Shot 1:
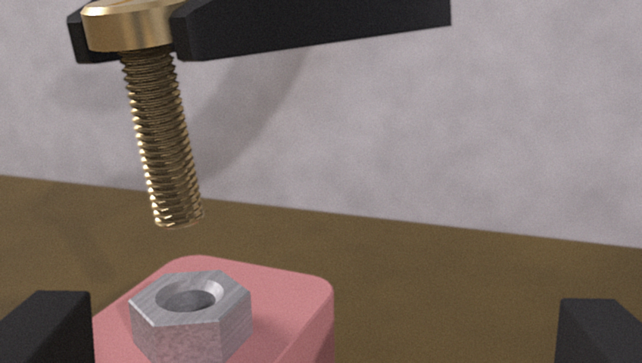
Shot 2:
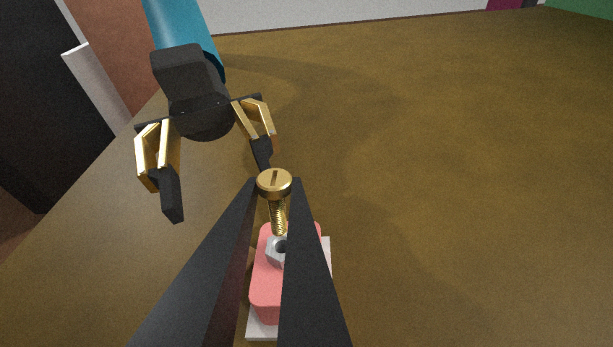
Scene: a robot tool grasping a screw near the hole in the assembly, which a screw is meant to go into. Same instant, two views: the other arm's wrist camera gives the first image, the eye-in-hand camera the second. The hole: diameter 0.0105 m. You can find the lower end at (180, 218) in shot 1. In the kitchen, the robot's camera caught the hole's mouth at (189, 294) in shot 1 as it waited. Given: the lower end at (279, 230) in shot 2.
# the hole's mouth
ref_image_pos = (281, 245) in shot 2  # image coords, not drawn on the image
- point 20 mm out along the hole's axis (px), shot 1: (180, 205)
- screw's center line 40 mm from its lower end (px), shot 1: (138, 16)
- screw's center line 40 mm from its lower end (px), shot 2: (274, 182)
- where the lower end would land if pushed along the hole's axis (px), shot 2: (283, 245)
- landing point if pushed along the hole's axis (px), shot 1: (187, 293)
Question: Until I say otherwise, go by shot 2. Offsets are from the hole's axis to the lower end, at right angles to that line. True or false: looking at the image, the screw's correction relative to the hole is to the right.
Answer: False
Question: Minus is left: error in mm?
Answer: 1 mm
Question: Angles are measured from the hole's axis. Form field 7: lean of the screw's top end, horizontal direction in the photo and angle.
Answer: Right, 5°
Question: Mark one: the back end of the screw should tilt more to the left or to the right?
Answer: left
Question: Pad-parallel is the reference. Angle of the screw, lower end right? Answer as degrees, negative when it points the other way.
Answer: 0
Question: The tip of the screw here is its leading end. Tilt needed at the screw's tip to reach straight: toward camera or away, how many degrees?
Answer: Away, 3°
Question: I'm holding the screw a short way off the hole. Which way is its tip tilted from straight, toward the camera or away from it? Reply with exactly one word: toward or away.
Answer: toward
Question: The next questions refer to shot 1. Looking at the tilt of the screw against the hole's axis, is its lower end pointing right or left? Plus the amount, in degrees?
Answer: right, 5 deg
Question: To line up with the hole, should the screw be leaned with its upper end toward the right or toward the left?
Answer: Its upper end should be leaned toward the right.
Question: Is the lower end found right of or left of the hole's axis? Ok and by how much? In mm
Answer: 0 mm
